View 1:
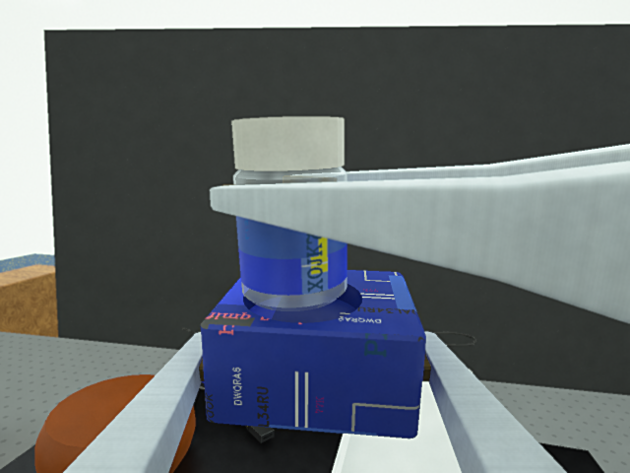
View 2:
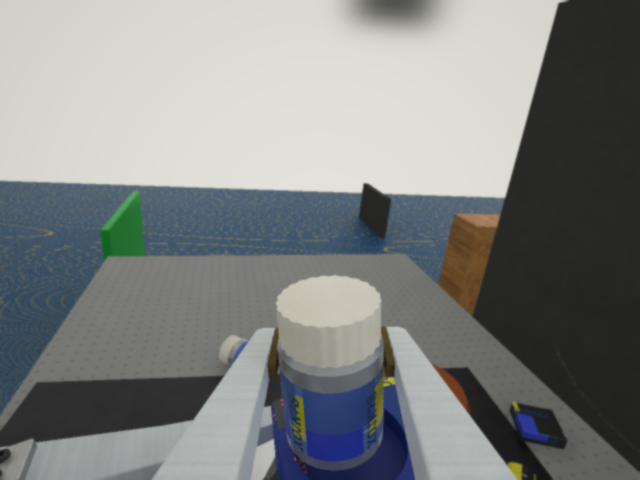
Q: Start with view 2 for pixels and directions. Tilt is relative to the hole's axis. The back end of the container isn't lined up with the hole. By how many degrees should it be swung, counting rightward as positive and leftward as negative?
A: +1.8°
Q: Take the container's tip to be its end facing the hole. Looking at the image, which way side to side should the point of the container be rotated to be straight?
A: Left
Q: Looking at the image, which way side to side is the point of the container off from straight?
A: Right
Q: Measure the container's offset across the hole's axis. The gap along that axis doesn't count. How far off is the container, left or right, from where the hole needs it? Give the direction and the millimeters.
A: 5.0 mm left
